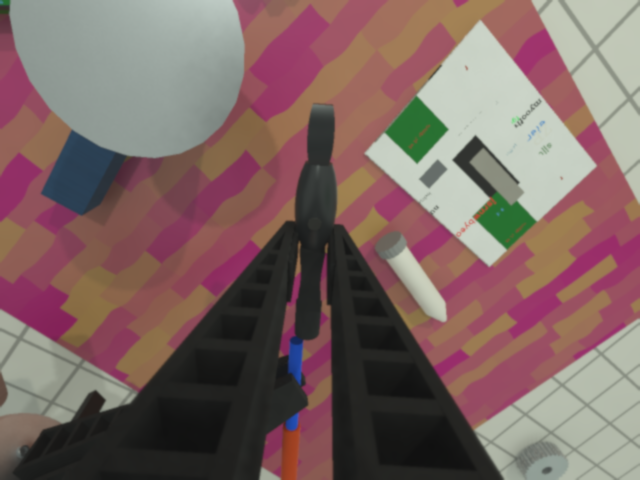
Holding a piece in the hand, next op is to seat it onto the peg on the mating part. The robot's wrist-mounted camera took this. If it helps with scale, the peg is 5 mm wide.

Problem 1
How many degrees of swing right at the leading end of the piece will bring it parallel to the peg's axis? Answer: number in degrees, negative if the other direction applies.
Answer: 0
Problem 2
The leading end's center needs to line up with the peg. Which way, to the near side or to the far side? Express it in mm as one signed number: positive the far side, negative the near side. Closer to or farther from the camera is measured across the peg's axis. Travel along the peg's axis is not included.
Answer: -4
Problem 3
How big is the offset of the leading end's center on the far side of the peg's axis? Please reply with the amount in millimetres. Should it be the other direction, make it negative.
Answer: +4
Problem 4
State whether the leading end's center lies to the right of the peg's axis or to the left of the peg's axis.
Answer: Right
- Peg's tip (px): [296, 340]
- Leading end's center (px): [306, 332]
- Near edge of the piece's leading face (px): [306, 340]
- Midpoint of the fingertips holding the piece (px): [313, 240]
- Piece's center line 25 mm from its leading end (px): [310, 275]
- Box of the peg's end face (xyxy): [289, 335, 303, 345]
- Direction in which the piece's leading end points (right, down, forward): [-0.07, 0.91, 0.41]
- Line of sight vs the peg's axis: 49°
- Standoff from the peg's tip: 1 mm
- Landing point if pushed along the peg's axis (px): [306, 334]
